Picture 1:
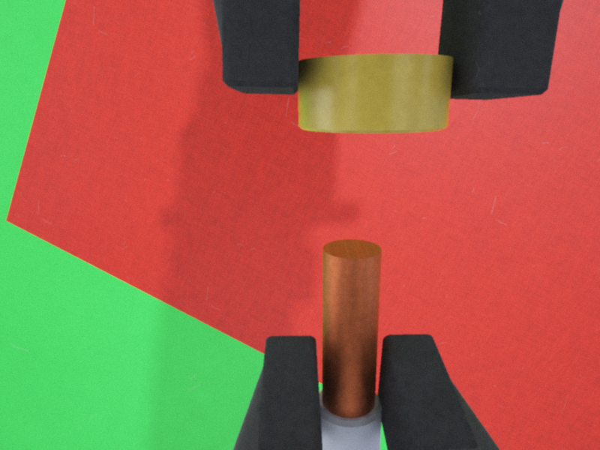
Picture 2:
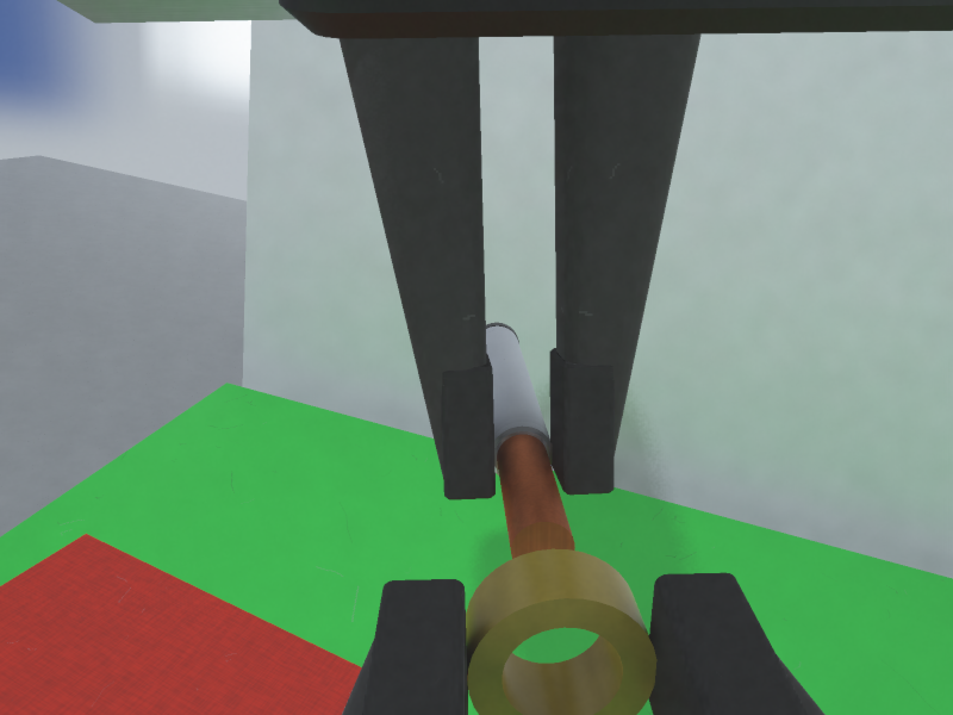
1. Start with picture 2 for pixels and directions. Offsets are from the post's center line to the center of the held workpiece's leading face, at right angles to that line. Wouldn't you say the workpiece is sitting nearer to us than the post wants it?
Yes
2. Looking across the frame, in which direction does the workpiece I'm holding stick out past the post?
To the left.
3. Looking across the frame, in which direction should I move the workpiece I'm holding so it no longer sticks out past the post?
To the right.
